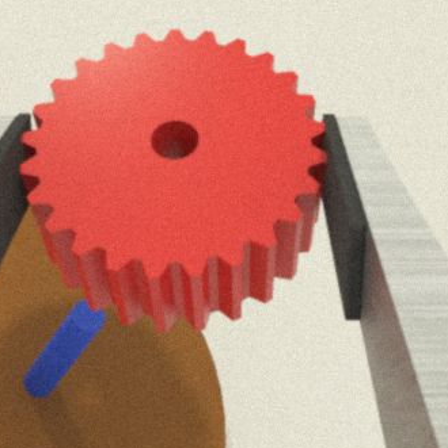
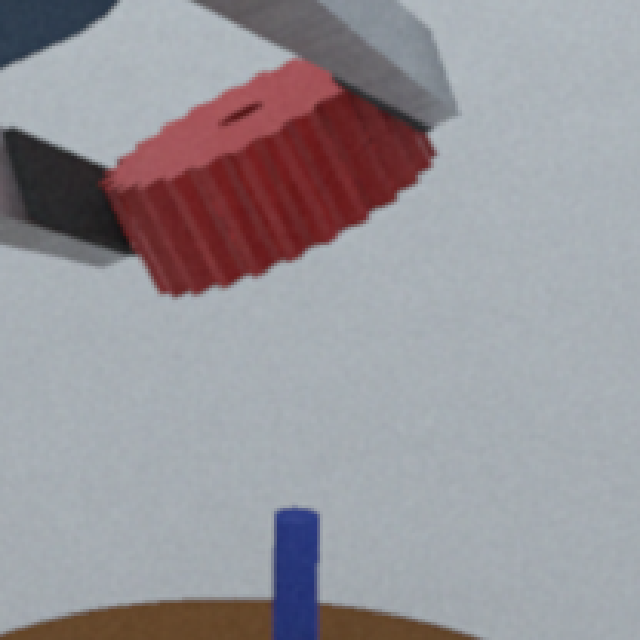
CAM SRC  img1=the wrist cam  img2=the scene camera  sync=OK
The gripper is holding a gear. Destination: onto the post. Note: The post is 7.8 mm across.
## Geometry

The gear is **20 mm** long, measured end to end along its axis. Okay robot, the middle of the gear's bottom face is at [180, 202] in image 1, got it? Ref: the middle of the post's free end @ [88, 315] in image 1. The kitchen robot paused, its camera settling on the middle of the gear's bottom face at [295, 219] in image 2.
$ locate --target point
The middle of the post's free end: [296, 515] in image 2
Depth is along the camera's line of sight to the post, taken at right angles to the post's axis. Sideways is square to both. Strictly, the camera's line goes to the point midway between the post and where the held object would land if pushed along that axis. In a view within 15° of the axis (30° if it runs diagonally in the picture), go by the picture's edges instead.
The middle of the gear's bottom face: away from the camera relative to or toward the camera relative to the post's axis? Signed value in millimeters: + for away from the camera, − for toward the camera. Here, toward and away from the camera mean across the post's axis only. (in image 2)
-3.0
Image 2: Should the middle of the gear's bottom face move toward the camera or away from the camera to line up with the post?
Away
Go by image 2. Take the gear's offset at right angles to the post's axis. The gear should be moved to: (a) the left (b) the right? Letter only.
b
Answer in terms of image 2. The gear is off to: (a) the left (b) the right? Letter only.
a
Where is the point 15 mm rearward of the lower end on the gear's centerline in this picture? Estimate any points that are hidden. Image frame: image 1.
[176, 155]
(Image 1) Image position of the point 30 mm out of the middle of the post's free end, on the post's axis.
[138, 249]
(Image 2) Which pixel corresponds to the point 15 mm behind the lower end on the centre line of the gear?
[254, 139]
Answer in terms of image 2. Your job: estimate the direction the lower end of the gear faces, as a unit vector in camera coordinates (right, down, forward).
[0.46, 0.87, 0.18]
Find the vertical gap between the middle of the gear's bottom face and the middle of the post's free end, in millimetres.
52.5 mm
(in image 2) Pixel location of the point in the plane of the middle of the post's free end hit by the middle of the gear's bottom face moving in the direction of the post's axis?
[291, 521]
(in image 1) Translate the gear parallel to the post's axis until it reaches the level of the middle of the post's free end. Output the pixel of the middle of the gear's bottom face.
[85, 327]
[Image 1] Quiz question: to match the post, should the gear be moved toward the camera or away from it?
Away from it
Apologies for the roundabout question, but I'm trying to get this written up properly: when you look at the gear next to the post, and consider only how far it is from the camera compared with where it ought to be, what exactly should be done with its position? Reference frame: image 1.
Move it farther from the camera
